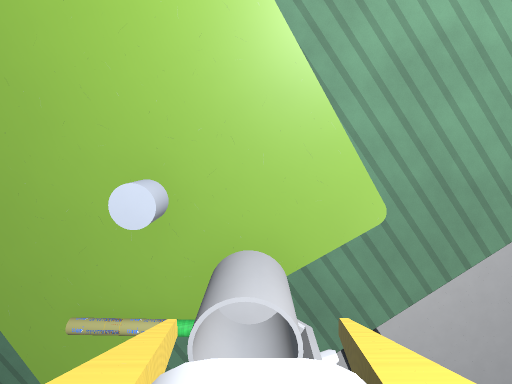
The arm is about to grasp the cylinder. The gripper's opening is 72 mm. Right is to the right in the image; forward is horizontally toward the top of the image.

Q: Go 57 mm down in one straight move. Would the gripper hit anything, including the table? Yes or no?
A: No
